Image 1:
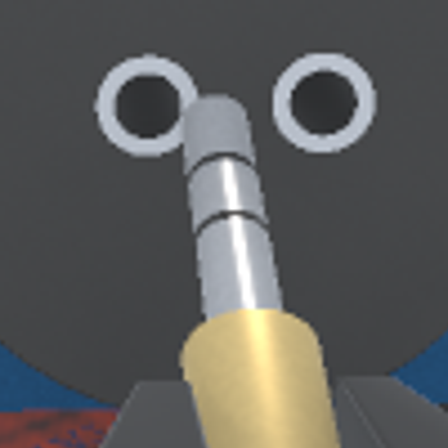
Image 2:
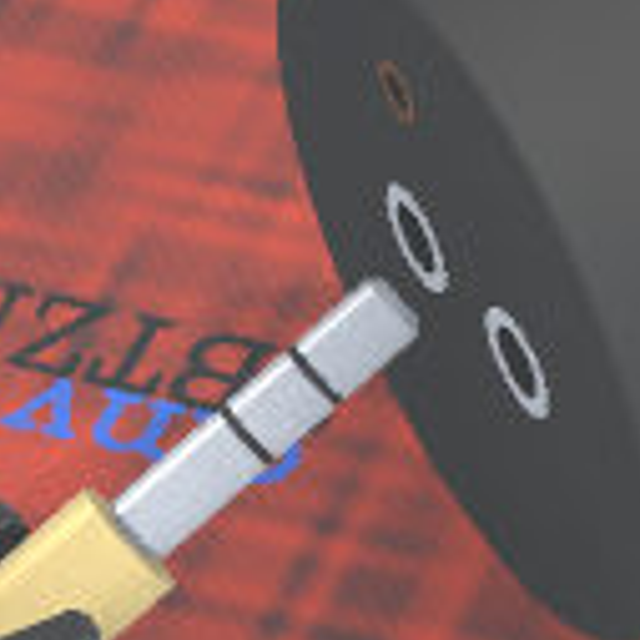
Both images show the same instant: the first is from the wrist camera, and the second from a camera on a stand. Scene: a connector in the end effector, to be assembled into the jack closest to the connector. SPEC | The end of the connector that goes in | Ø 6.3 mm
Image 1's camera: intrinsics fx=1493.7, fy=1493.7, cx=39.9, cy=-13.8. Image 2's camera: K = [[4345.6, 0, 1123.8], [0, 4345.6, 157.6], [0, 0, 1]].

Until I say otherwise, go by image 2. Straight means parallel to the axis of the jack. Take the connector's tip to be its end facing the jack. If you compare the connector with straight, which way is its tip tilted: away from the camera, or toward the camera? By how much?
Toward the camera, 18.8 degrees

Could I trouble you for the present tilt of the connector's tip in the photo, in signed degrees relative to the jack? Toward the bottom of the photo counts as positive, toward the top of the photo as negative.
-16.8°

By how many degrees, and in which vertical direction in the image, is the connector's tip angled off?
16.8° up

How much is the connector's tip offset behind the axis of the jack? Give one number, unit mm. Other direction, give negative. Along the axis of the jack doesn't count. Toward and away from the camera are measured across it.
-4.2
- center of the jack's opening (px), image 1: (147, 106)
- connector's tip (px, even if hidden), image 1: (212, 114)
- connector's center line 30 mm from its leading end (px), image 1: (250, 355)
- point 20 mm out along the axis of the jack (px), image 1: (161, 164)
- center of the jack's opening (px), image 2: (416, 238)
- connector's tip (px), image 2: (401, 300)
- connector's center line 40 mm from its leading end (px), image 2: (38, 616)
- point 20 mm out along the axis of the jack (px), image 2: (205, 333)
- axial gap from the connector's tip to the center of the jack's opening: 4.7 mm
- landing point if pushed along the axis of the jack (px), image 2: (449, 277)
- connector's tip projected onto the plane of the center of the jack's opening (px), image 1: (207, 102)
